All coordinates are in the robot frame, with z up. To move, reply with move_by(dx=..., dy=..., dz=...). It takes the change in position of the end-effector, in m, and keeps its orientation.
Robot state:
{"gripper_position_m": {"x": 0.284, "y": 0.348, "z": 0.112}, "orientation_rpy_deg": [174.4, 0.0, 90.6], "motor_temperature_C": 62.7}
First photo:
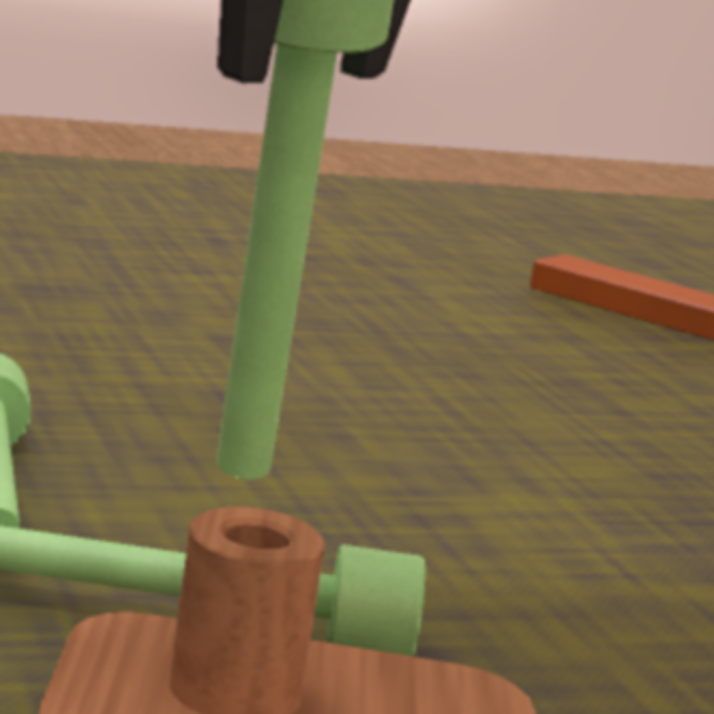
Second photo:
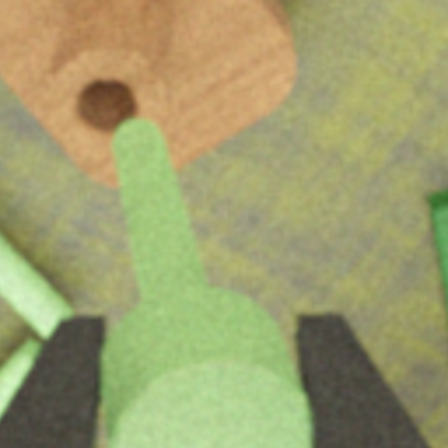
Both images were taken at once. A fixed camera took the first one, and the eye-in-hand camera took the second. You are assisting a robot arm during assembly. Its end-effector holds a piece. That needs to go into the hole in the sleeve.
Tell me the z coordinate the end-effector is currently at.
0.112 m

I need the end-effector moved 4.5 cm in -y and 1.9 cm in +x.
move_by(dx=0.019, dy=-0.045, dz=0.000)

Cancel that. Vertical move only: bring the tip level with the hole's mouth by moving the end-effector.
move_by(dx=0.000, dy=0.000, dz=-0.012)
